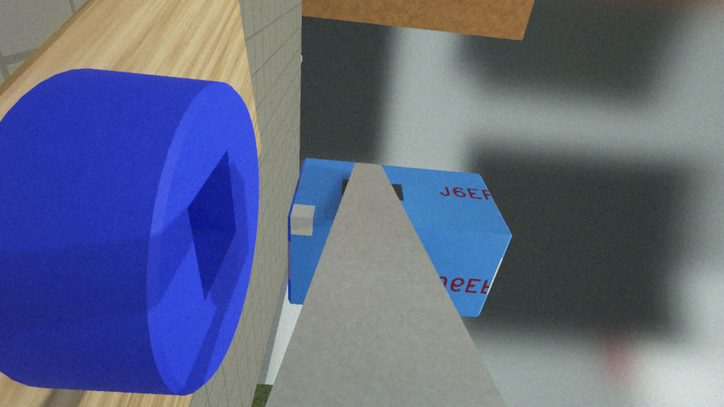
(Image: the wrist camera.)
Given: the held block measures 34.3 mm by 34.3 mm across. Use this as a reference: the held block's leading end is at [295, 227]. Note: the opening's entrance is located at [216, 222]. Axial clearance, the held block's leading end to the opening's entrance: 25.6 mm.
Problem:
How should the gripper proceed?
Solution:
It's lined up and straight, so guide it straight in.
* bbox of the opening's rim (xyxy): [187, 148, 236, 301]
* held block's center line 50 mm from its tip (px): [445, 240]
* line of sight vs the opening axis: 73°
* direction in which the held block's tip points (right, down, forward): [-0.99, -0.09, -0.06]
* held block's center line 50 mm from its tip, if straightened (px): [445, 239]
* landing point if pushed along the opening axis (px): [216, 221]
